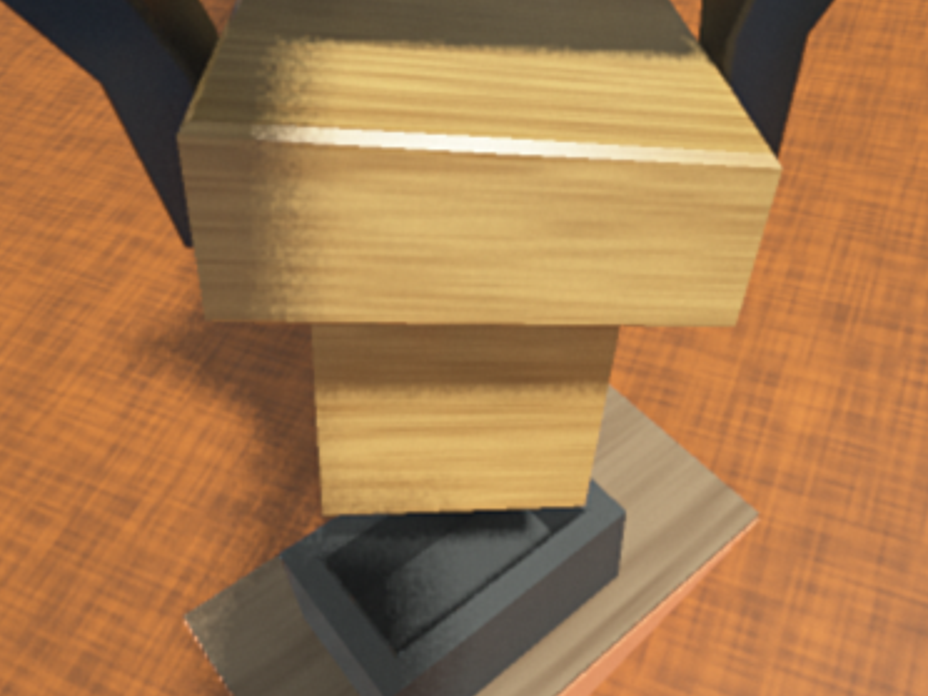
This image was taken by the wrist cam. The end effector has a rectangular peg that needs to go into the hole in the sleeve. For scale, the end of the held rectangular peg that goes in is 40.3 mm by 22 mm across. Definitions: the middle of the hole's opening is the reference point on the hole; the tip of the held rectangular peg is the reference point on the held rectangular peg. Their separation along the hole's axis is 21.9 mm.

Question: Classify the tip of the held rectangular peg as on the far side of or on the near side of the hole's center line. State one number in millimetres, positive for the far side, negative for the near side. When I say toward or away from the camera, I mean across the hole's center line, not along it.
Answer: 1
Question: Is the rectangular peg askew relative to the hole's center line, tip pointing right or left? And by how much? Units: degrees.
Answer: 7 degrees left
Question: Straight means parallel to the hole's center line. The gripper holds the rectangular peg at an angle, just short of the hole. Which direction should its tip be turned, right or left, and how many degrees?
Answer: Right, 7 degrees
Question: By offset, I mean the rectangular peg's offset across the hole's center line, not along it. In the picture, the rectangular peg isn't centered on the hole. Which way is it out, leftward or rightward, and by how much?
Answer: Rightward, 1 mm
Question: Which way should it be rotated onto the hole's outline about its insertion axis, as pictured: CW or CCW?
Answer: CCW
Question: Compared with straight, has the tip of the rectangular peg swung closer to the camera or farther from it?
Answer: closer
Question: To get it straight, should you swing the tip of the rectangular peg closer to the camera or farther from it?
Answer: farther
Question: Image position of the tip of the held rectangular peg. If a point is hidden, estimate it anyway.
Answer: [455, 458]
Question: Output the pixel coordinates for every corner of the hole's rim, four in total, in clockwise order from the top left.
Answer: [322, 556], [507, 433], [584, 508], [396, 652]
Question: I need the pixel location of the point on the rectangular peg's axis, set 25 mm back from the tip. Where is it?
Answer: [463, 341]
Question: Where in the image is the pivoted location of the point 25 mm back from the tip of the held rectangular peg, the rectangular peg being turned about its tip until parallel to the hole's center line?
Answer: [443, 357]
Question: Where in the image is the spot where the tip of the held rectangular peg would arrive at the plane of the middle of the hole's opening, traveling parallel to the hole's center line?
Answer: [463, 527]
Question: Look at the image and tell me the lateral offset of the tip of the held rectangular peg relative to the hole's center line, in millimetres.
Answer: 1
